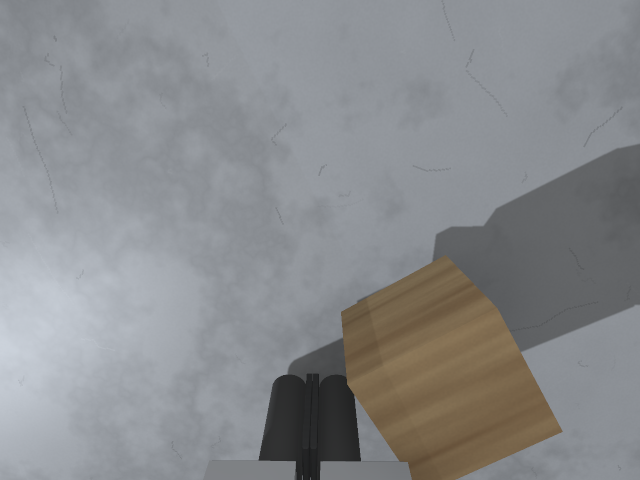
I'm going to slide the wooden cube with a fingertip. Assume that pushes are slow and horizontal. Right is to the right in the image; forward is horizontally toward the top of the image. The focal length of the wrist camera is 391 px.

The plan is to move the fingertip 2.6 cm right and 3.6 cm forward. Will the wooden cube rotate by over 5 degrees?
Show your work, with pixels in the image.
The push goes from (313, 391) to (388, 300).
In the image, it goes mostly up.
The center of mass is at (435, 362). Projected to the push's height, it's at (422, 336).
The push's line passes left of the center of mass.
Pushing up, left of the center of mass, turns it clockwise.
Answer: Yes

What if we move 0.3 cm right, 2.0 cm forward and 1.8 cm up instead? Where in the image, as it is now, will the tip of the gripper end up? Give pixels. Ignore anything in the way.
(320, 374)

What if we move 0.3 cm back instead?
(313, 398)
